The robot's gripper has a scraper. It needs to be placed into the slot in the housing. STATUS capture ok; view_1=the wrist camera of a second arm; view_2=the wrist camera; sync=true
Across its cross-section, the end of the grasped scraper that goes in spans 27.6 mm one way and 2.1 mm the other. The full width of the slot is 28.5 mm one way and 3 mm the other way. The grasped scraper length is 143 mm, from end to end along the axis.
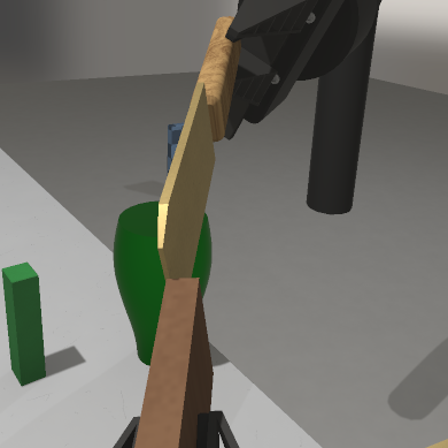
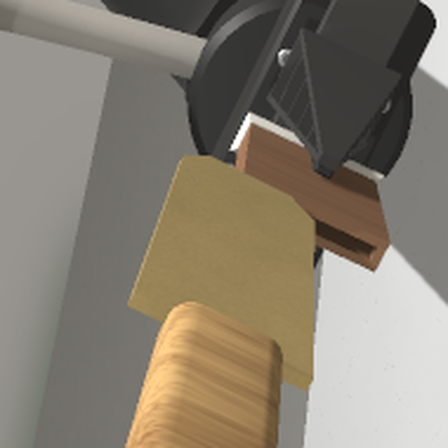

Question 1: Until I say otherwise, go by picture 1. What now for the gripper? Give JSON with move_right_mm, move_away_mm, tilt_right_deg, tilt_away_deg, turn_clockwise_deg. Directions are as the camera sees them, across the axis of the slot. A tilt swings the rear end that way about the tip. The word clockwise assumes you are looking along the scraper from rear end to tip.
{"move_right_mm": 6.9, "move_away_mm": 13.7, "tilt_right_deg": -3, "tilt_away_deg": 0, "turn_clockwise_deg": -2}
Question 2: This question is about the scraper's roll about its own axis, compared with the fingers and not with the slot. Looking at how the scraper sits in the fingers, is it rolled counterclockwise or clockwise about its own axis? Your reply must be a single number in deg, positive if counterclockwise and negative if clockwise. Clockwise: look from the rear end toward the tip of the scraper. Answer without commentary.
-31.1
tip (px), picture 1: [167, 278]
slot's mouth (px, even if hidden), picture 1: [191, 329]
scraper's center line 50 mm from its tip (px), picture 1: [199, 151]
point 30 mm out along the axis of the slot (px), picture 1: [202, 240]
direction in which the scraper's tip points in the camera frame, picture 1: [-0.06, 0.56, -0.83]
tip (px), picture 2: [249, 178]
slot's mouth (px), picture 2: [309, 223]
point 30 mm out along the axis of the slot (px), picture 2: [312, 282]
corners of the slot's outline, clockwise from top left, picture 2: [248, 186], [377, 247], [370, 260], [241, 200]
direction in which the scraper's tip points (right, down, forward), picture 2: [0.00, -0.23, 0.97]
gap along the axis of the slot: 1 mm
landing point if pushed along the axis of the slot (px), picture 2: [249, 176]
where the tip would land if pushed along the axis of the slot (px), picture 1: [166, 282]
